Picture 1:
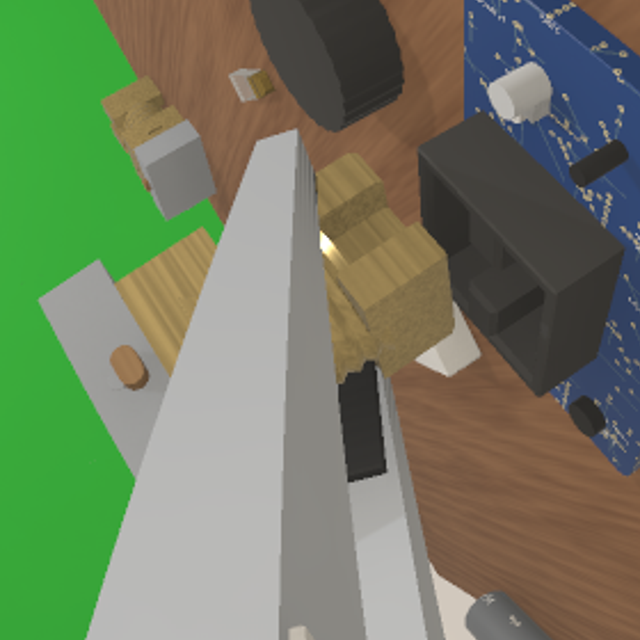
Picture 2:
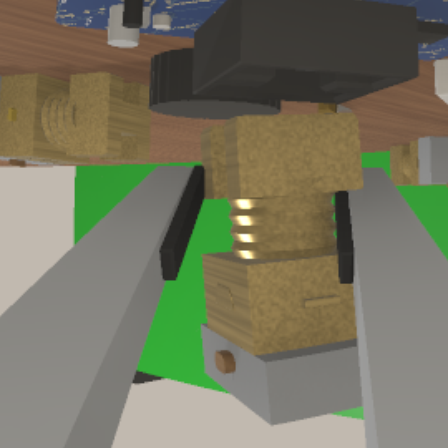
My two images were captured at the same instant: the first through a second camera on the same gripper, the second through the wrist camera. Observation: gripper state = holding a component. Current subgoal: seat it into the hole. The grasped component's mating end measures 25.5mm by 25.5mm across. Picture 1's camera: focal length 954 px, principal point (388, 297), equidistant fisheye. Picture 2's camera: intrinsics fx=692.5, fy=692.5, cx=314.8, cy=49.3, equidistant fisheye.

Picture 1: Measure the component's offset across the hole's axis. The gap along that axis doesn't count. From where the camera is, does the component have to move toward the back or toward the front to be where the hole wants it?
front
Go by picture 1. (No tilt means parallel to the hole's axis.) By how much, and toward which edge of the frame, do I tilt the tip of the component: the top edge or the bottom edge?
2° toward the bottom edge
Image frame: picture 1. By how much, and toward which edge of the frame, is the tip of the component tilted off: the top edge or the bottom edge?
2° toward the top edge
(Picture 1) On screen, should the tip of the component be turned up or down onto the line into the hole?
down
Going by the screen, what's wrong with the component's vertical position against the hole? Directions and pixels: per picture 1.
It's high
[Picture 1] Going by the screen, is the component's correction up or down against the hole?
The correction is down on the screen.
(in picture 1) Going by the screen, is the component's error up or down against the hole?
The error is up on the screen.
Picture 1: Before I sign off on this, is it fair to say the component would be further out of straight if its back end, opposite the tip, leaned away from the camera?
Yes
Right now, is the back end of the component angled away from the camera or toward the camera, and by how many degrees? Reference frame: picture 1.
Away from the camera, 4 degrees
